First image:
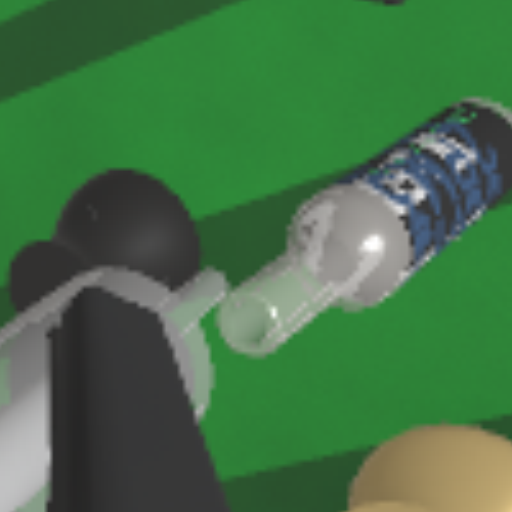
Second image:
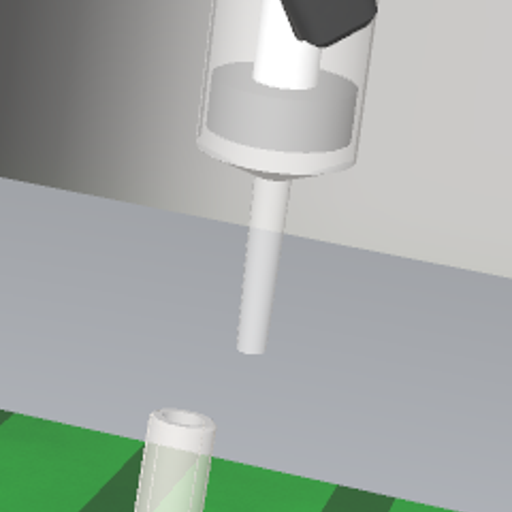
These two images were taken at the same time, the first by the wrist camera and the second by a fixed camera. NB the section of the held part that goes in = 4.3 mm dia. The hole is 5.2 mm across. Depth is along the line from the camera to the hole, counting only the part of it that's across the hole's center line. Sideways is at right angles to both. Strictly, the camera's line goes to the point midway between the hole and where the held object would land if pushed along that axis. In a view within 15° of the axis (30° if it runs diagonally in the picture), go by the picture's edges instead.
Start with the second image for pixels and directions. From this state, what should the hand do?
Tilt the held part's tail end 2° right and 6° farther from the camera, pivoting on its leading end. Move the held part 7 mm left and 7 mm farther from the camera. Then slide it straight in.

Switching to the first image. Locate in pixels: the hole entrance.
[246, 324]

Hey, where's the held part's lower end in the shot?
[213, 284]

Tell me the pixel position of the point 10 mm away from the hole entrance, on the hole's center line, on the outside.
[207, 354]

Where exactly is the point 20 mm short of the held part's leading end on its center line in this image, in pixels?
[140, 345]

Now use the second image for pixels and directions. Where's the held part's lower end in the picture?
[251, 349]

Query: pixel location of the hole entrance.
[183, 418]

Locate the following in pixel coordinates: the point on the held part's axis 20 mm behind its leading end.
[271, 186]

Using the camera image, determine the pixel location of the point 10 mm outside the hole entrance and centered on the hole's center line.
[196, 338]

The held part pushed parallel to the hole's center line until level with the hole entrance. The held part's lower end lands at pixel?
[235, 442]

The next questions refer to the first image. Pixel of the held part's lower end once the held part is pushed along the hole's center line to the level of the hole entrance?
[259, 252]

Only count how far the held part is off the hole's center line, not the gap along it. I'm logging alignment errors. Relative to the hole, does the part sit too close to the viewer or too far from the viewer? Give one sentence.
It sits too close to the viewer.

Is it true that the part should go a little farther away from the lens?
Yes
